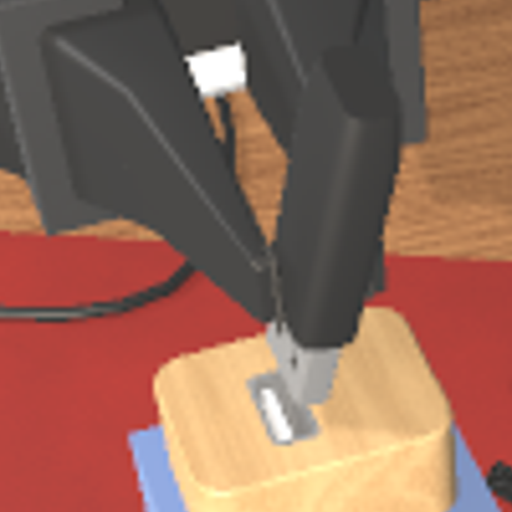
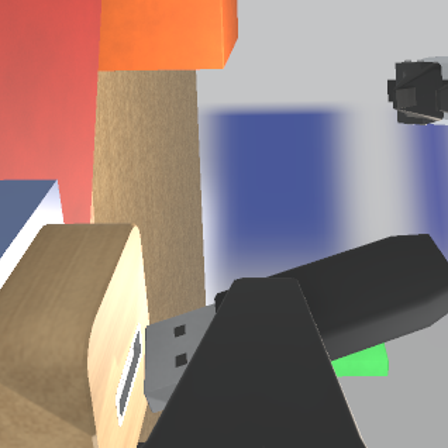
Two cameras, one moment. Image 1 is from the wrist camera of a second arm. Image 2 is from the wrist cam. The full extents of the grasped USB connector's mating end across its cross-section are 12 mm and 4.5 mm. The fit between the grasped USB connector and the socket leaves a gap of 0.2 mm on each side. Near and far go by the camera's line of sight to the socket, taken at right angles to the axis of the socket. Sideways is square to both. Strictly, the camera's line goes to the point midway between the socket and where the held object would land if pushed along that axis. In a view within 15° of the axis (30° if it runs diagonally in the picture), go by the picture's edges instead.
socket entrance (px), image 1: (282, 406)
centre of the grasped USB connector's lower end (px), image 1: (296, 370)
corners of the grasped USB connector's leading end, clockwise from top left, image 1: (265, 338), (296, 333), (328, 403), (296, 409)
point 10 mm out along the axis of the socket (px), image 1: (274, 349)
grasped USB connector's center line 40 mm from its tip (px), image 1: (347, 145)
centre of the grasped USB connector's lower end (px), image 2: (148, 367)
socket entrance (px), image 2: (130, 371)
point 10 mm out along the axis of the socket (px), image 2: (192, 371)
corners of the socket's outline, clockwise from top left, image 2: (138, 327), (141, 350), (120, 420), (117, 395)
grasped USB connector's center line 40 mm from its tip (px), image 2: (389, 285)
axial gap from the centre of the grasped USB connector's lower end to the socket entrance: 3.6 mm
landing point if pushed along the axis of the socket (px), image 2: (124, 367)
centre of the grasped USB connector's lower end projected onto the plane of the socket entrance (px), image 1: (299, 391)

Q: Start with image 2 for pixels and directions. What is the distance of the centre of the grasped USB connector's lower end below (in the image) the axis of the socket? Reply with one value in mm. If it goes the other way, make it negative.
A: -0.5

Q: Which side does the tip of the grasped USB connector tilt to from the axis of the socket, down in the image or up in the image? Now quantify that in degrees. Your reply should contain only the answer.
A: down, 16 deg

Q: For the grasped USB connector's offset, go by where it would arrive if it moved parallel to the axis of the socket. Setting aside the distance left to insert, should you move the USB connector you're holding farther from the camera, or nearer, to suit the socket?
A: Farther

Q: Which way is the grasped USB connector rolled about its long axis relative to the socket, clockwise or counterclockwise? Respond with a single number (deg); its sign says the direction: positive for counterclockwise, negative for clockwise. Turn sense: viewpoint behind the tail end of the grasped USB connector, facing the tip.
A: 4

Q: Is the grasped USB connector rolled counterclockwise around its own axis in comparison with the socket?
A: yes

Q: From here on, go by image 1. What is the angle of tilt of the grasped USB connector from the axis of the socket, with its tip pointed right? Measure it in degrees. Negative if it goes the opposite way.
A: -13

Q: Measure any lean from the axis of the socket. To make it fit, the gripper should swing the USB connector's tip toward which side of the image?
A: Right

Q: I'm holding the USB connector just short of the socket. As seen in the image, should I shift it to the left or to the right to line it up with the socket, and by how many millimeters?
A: To the left, 2.5 mm

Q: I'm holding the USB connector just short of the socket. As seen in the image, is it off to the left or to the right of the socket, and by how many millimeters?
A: To the right, 2.5 mm
